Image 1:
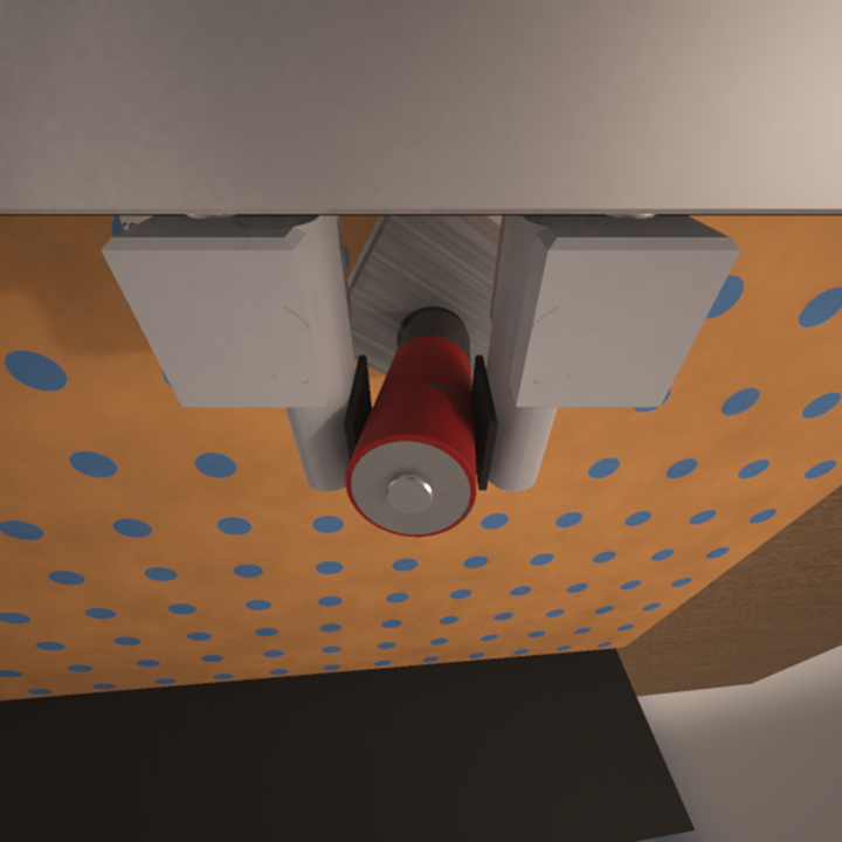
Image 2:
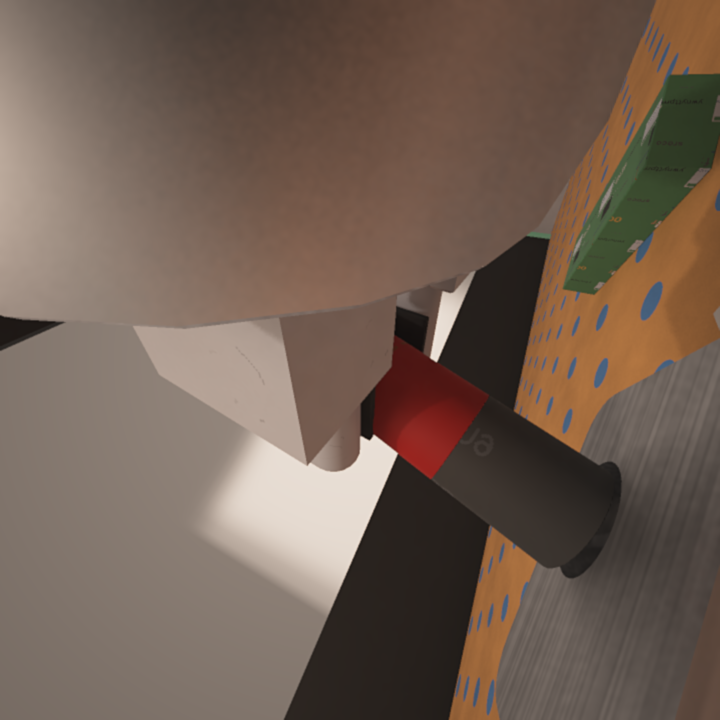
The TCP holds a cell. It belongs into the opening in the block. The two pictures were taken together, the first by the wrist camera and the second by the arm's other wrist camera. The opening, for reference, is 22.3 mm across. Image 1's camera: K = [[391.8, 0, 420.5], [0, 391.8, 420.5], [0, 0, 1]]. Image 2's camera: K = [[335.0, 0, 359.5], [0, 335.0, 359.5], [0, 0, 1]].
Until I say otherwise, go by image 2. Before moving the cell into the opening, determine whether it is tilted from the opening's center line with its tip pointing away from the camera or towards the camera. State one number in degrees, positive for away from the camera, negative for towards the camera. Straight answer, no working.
3

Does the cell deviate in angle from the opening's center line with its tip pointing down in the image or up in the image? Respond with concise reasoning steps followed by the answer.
Tip at (574, 517)
30 mm back along its center line: (436, 420)
If it were straight, that would be at (425, 440)
The difference has a component of 22.4 px up in the image
At about 4.67 px/mm, that's 22.4 / 4.67 = 4.8 mm
Its rear end leans asin(4.8 / 30) = 9° that way, so its tip points down in the image
Final answer: Down

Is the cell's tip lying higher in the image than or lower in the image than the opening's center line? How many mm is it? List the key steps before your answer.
Tip at (574, 517), opening at (587, 517)
Gap along the axis ≈ 1.8 mm
Pushed straight in, it lands at (585, 523)
Its miss has a component of 6.5 px down in the image
Scale that way ≈ 5.54 px/mm
Offset = 6.5 / 5.54 = 1.2 mm
Final answer: 1.2 mm lower

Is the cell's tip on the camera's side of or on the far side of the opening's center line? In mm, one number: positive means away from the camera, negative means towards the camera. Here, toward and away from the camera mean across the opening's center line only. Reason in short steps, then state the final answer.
Image 2: tip at (574, 517), opening at (587, 517)
Image 1: tip at (436, 343), opening at (432, 340)
Let g be the gap along the axis, d the offset away from image 2's camera, and s the offset downward in image 2
s ≈ 1.2 mm
In image 2 it looks 1.6 mm out along the axis: 0.96 g + 0.29 d = 1.6
In image 1 it looks 1.1 mm across the axis (right is positive): -0.64 d + 0.77 s = 1.1
Solving: g = 1.7 mm, d = -0.3 mm
Final answer: -0.3
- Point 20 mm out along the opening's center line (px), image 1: (433, 373)
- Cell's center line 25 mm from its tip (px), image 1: (430, 376)
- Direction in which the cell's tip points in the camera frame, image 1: [0.09, -0.50, 0.86]
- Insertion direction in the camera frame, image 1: [0.00, -0.62, 0.78]
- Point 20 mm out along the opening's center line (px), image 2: (480, 462)
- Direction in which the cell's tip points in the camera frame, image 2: [0.77, 0.54, -0.33]
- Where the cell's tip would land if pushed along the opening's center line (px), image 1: (435, 341)

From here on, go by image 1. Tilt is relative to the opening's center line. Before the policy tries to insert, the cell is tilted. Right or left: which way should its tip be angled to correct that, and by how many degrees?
Left, 5 degrees

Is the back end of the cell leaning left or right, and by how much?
Left, 5°

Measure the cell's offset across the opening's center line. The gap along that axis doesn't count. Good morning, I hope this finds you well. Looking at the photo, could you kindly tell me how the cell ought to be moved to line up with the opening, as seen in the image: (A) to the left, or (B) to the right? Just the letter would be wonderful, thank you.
A

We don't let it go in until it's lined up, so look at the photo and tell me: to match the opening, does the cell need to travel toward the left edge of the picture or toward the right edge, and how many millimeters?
Toward the left edge, 1.1 mm
